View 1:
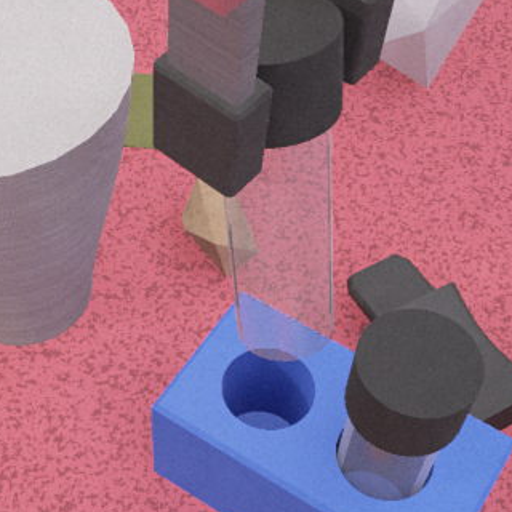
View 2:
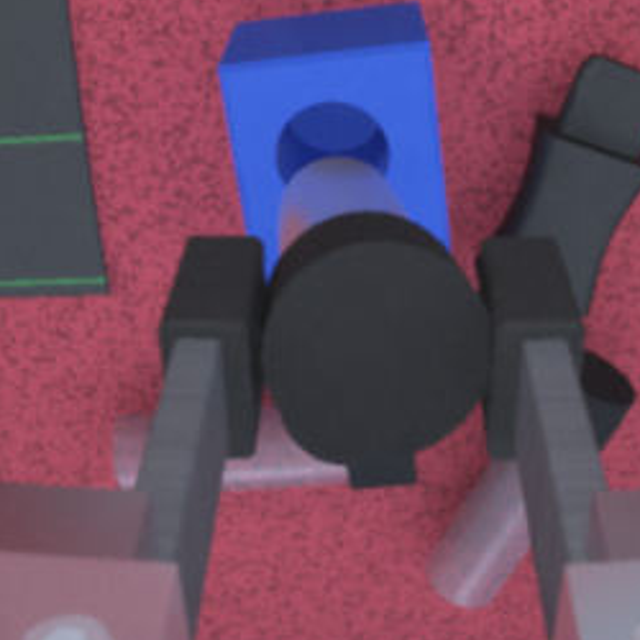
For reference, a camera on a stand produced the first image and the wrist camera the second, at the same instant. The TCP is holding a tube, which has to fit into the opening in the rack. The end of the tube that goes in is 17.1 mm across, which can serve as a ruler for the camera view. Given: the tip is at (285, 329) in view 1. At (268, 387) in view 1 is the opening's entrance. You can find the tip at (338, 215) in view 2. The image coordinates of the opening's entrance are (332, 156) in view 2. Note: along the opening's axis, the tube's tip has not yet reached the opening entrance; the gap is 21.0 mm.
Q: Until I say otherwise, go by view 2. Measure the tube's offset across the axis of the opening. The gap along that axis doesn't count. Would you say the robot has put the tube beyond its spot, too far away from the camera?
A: Yes

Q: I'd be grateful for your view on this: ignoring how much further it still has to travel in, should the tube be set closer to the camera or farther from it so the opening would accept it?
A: closer

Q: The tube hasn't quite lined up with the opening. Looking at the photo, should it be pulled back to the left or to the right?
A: It should be pulled back to the left.

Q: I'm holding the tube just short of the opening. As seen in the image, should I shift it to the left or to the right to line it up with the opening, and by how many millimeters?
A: To the left, 1.2 mm

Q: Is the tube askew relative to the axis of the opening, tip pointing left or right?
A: left

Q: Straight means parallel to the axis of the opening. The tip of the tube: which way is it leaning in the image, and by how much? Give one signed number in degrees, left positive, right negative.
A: 4°

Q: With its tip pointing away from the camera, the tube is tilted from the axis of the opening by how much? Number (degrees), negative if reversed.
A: 12

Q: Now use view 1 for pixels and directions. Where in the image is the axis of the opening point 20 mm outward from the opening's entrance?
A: (276, 332)

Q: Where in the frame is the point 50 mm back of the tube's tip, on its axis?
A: (271, 91)

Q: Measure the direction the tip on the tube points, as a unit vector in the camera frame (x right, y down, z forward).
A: [0.11, 0.72, 0.69]

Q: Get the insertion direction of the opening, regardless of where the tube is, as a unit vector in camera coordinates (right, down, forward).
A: [0.00, 0.57, 0.82]

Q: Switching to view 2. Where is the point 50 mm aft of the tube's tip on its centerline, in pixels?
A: (368, 318)

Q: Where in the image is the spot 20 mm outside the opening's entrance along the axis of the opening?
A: (330, 205)

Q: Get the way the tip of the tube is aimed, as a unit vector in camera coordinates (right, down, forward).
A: [-0.10, -0.15, 0.98]

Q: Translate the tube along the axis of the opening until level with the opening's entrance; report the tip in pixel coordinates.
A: (339, 162)

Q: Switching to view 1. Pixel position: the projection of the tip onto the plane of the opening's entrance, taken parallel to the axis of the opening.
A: (276, 387)
